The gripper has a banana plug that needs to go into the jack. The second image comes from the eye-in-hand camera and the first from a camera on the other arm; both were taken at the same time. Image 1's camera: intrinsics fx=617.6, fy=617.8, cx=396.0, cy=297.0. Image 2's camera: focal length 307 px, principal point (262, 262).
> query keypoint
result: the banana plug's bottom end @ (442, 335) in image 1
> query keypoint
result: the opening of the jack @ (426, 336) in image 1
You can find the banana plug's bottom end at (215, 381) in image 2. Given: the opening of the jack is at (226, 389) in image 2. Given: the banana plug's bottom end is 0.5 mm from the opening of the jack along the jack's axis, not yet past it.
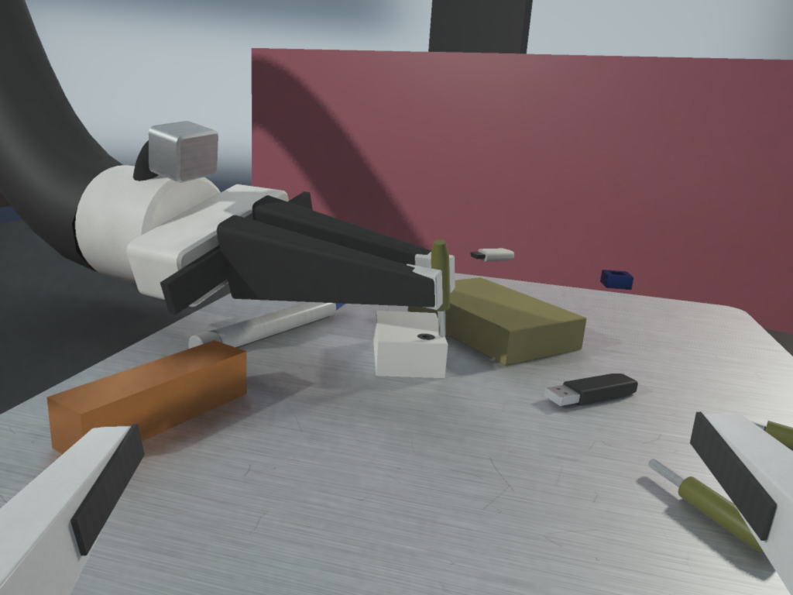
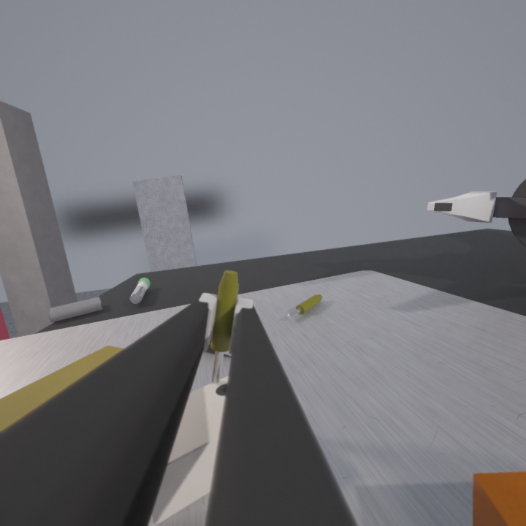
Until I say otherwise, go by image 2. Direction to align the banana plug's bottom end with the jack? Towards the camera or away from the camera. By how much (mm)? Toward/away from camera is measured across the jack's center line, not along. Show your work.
Image 2: tip at (215, 381), jack at (226, 389)
Image 1: tip at (442, 335), jack at (426, 336)
Let g be the gap along the axis, d the offset away from image 2's camera, and s the offset to the right in image 2
s ≈ -4.2 mm
In image 2 it looks 4.5 mm out along the axis: 0.85 g + 0.53 d + 0.01 s = 4.5
In image 1 it looks 8.4 mm across the axis (right is positive): 0.98 d - 0.19 s = 8.4
Solving: g = 0.5 mm, d = 7.8 mm
Answer: towards, 7.8 mm
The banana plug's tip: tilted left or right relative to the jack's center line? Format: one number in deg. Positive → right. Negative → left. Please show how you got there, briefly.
Tip at (215, 381)
50 mm back along its center line: (229, 282)
If it were straight, that would be at (198, 282)
The difference has a component of 30.3 px right
At about 2.23 px/mm, that's 30.3 / 2.23 = 13.6 mm
Its top leans asin(13.6 / 50) = 16° that way, so its tip points left
Answer: -16
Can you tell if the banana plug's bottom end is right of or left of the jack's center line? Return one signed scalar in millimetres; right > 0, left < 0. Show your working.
Tip at (215, 381), jack at (226, 389)
Gap along the axis ≈ 0.5 mm
Pushed straight in, it lands at (215, 382)
Its miss has a component of 9.1 px left
Scale that way ≈ 2.16 px/mm
Offset = 9.1 / 2.16 = 4.2 mm
Answer: -4.2
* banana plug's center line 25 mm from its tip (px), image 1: (441, 295)
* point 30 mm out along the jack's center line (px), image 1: (430, 282)
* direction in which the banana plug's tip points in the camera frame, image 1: [0.06, 0.86, 0.51]
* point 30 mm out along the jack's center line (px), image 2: (216, 329)
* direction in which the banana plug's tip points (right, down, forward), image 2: [-0.16, 0.97, 0.18]
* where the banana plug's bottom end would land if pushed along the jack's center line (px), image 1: (442, 336)
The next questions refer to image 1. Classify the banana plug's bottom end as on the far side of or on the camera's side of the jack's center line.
far side
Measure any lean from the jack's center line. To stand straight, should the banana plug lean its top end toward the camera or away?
away
